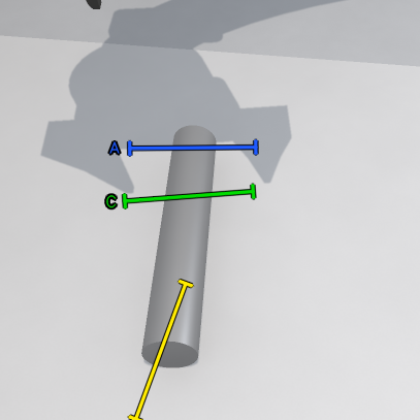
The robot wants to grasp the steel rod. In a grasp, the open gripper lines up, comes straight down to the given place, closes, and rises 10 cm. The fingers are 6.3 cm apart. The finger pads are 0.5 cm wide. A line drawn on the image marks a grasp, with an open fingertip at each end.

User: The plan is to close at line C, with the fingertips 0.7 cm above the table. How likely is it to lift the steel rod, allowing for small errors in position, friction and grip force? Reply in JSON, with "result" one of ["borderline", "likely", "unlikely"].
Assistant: {"result": "likely"}
